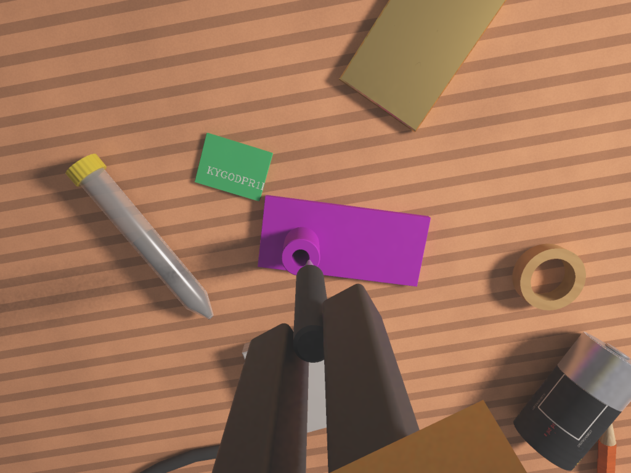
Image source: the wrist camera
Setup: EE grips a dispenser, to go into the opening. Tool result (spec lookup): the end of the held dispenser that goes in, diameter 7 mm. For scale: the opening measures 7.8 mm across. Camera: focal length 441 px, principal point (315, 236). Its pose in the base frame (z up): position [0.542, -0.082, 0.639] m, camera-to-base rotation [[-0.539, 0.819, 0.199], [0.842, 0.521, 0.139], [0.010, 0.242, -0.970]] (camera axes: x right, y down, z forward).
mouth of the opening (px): (300, 257)
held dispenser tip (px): (309, 261)
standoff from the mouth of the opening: 14 mm
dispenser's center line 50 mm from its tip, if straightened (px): (308, 312)
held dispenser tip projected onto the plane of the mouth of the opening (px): (309, 251)
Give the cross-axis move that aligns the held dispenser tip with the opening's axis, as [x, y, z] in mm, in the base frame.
[4.3, -1.7, 0.0]
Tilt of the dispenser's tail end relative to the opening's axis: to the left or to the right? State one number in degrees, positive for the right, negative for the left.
1
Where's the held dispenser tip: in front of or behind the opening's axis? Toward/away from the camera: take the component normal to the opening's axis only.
in front
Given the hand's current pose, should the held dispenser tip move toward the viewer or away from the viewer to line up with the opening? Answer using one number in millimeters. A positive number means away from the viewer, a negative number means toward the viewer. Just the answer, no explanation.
3
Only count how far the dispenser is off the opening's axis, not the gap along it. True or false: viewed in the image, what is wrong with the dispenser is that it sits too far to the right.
True
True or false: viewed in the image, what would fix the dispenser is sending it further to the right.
False
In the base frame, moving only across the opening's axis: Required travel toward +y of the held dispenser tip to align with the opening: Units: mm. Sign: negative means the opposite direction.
-2
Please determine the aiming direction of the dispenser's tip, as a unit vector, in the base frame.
[0.03, 0.00, -1.00]
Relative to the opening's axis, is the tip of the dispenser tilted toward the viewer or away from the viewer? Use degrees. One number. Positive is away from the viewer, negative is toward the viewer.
1
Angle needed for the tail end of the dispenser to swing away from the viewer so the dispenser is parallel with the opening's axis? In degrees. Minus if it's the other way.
1
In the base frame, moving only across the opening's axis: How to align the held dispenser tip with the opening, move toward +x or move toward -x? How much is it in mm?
+x, 4 mm
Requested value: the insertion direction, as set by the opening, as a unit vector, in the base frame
[0.00, 0.00, -1.00]
